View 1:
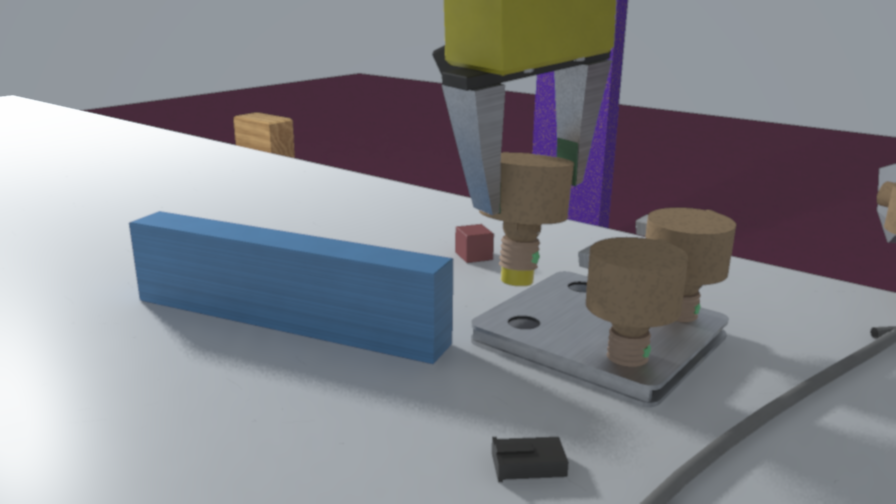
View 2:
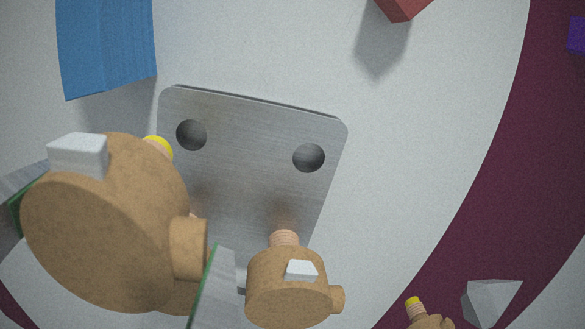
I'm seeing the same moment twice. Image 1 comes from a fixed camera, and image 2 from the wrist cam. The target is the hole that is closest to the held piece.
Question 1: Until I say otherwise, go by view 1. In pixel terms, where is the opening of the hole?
(524, 322)

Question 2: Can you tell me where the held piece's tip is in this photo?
(516, 281)

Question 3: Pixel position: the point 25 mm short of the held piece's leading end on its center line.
(521, 234)

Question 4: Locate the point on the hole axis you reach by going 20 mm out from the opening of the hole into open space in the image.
(525, 288)

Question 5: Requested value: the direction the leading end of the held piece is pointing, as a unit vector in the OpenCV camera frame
[-0.06, 0.96, 0.26]

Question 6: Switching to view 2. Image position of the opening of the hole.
(191, 135)

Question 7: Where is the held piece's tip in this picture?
(155, 152)

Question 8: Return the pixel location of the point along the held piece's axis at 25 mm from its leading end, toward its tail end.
(135, 181)

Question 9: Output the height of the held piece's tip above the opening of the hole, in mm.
26.4

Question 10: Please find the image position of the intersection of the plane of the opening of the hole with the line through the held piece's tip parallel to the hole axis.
(175, 132)

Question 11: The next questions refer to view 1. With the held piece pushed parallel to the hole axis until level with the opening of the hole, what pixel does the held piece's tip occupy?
(514, 328)

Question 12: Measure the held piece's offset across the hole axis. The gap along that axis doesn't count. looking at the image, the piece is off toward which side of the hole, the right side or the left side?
the left side

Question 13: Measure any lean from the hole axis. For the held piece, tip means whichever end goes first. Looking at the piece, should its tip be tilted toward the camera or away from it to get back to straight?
away

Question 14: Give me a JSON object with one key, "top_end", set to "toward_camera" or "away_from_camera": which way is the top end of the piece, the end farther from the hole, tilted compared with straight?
{"top_end": "away_from_camera"}

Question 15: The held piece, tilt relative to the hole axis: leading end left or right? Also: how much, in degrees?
2.5 deg left

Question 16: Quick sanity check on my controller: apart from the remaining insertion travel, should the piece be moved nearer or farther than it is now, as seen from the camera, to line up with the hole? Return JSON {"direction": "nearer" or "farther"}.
{"direction": "farther"}

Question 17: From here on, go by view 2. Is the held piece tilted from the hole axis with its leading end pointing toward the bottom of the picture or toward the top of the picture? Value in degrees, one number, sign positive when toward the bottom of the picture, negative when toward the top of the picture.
-0.7

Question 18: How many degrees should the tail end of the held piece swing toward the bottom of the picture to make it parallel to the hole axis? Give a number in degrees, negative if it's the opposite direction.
-0.7

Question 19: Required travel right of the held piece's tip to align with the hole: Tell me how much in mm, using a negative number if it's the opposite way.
8.7
